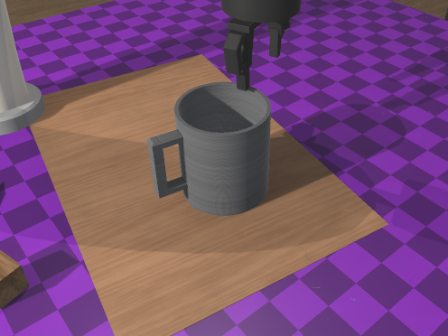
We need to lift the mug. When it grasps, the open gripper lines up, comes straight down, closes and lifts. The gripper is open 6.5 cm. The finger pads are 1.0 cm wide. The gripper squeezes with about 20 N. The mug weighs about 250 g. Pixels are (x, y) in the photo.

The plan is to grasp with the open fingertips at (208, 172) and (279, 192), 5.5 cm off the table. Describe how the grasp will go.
A finger hits the mug on the way in.
